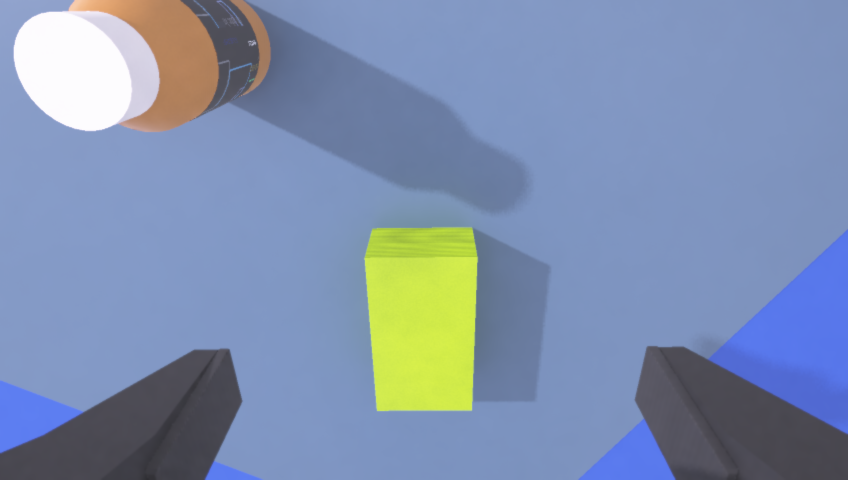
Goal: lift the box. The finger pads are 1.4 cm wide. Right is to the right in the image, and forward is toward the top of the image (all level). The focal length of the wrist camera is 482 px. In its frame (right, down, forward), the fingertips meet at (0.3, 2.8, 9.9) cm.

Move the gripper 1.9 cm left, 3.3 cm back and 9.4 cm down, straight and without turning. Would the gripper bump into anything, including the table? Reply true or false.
false

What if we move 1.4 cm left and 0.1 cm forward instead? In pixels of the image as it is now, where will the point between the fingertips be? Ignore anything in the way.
(368, 370)

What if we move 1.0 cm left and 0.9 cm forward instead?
(385, 337)

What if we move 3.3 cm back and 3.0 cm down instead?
(434, 389)

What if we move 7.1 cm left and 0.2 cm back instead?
(99, 377)

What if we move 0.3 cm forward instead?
(436, 361)

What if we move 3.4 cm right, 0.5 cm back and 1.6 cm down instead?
(577, 345)

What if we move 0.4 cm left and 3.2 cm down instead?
(420, 291)
